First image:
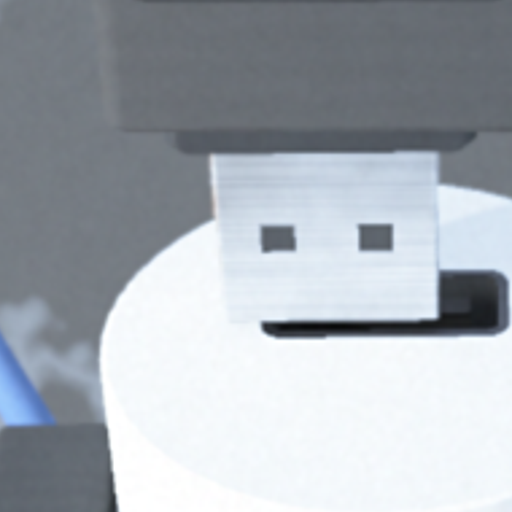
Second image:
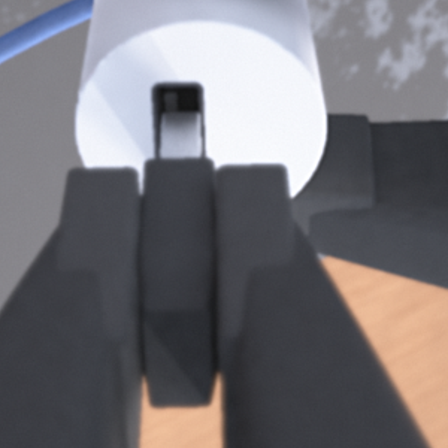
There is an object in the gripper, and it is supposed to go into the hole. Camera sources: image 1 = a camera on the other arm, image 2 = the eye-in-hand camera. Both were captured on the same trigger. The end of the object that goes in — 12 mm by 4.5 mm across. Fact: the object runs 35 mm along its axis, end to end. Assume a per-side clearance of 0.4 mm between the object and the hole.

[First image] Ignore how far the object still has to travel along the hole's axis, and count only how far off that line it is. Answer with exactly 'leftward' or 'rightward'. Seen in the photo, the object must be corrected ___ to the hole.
rightward
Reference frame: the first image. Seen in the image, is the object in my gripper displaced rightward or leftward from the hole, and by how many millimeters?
Leftward, 3.0 mm
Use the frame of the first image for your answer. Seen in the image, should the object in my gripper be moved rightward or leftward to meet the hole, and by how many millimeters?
Rightward, 3.0 mm
